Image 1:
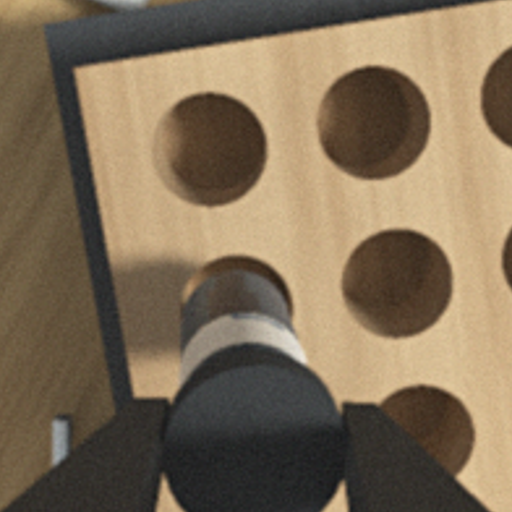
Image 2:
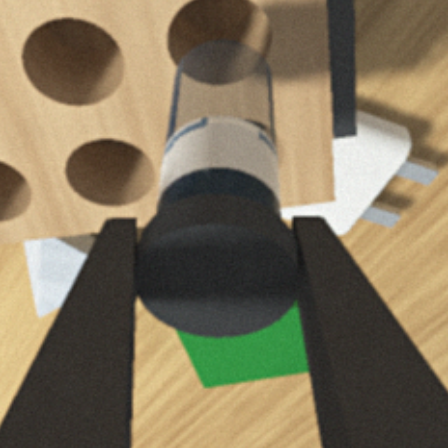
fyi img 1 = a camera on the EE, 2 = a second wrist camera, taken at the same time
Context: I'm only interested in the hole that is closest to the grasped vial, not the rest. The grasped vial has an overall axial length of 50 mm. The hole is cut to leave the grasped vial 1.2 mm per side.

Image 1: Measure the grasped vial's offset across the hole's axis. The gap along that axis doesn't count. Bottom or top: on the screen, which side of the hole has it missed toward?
top
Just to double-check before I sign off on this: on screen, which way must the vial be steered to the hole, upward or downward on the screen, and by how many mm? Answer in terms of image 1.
Downward, 1 mm
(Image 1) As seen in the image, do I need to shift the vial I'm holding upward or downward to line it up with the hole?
downward
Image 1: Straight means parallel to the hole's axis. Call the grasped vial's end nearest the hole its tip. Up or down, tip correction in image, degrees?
Down 2°
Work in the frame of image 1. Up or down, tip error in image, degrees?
Up 2°
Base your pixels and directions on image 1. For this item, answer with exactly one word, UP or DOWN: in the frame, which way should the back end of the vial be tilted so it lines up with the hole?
UP
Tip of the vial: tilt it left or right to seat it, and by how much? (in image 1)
Right by 3°
